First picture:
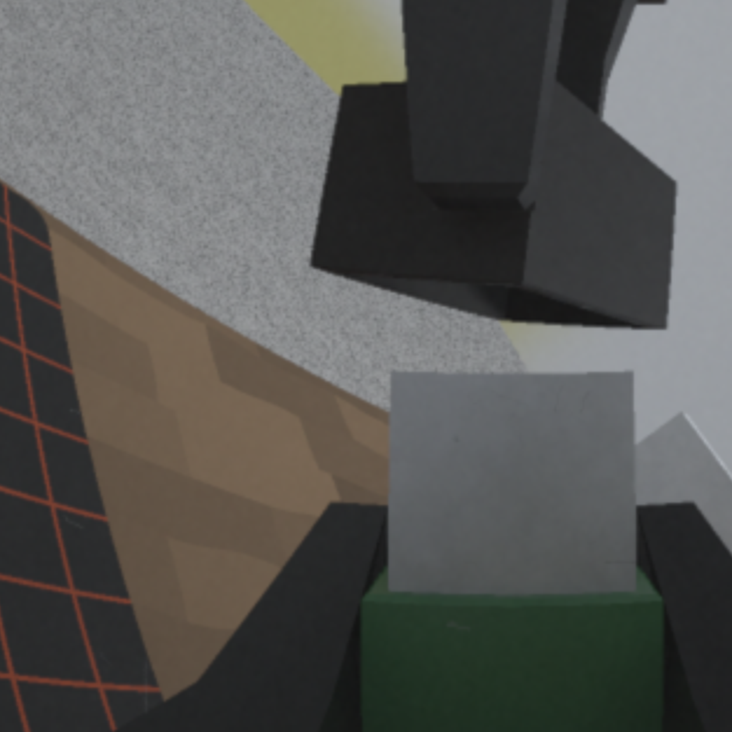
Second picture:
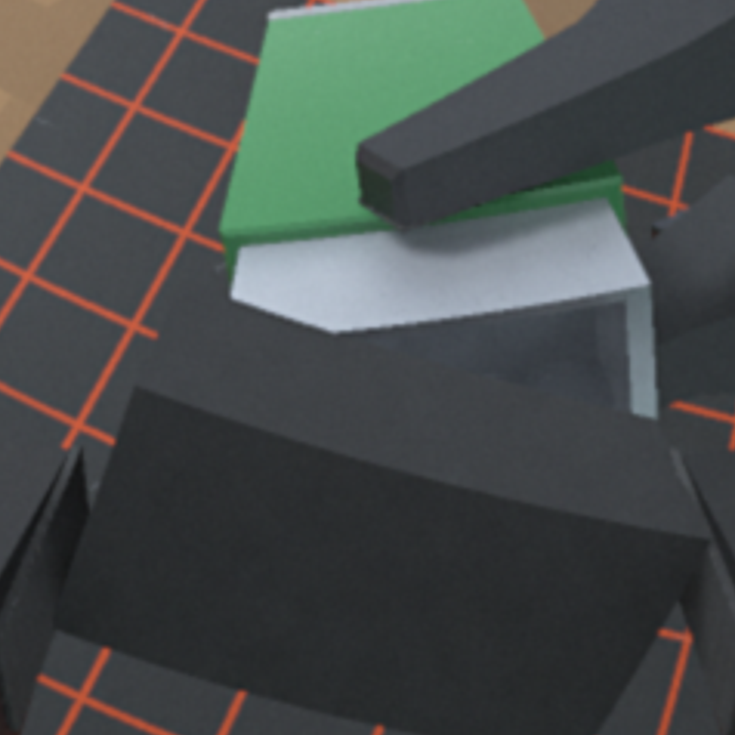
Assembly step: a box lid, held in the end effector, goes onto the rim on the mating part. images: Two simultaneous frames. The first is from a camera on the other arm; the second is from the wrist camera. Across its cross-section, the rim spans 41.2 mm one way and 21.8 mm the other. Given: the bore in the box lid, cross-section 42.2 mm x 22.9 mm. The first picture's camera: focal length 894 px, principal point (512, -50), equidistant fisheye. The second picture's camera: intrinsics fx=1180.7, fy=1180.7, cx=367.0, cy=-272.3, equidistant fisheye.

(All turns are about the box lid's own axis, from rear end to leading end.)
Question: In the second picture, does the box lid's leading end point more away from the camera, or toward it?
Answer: Away

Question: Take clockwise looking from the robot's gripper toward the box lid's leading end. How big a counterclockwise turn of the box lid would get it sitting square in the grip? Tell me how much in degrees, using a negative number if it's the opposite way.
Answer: 19

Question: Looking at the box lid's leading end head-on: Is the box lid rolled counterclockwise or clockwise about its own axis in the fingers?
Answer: Counterclockwise

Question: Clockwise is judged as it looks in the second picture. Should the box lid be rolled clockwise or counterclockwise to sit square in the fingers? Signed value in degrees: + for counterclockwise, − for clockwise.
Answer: 19
